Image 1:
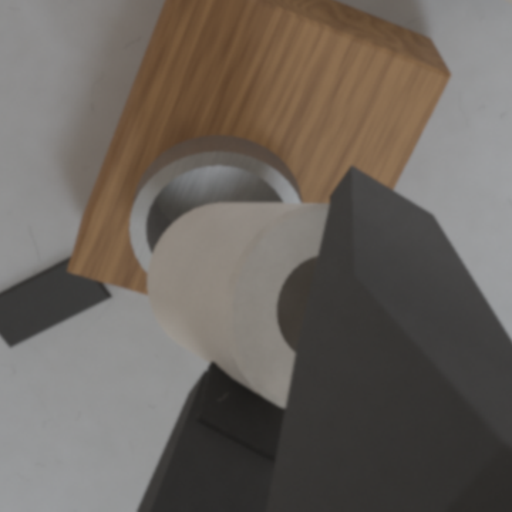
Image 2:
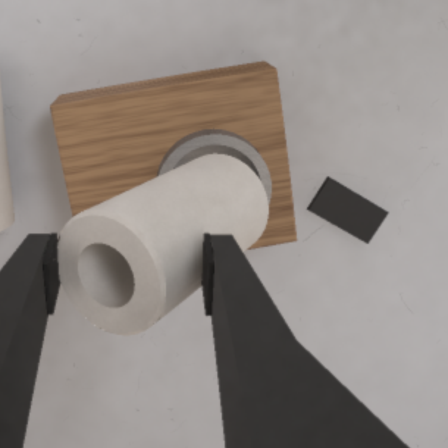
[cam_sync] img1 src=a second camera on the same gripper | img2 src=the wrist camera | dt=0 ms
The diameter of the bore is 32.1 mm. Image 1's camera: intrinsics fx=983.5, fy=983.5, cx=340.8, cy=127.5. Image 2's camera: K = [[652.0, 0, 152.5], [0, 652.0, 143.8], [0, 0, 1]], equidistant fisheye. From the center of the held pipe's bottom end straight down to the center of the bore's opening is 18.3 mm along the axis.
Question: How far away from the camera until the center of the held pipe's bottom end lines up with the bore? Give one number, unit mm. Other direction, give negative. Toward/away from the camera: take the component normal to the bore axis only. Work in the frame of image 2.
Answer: 1.4

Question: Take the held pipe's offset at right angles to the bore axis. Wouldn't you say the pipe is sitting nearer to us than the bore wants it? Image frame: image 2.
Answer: Yes

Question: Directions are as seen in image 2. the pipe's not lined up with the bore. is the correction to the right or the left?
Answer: to the left

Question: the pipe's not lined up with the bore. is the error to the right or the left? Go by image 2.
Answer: to the right

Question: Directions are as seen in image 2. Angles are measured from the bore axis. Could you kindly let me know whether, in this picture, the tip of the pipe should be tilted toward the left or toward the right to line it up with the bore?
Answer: The tip should be tilted toward the left.

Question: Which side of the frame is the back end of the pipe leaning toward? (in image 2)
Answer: Left

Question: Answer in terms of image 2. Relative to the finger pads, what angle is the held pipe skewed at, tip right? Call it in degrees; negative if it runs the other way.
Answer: 31.8
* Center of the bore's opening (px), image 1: [218, 230]
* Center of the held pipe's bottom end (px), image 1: [223, 279]
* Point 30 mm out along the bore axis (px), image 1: [217, 307]
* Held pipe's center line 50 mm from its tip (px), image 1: [304, 302]
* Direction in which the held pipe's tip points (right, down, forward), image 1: [-0.37, 0.07, 0.93]
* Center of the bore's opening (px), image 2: [214, 191]
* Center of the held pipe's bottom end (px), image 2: [221, 203]
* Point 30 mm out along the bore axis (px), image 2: [223, 221]
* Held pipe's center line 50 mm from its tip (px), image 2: [130, 260]
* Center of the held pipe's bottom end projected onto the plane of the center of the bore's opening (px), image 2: [215, 186]
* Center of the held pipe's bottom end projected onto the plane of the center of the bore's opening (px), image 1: [223, 234]

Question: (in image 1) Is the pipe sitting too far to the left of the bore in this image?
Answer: No

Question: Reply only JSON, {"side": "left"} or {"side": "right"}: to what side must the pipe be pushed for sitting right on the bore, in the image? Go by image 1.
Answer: {"side": "left"}
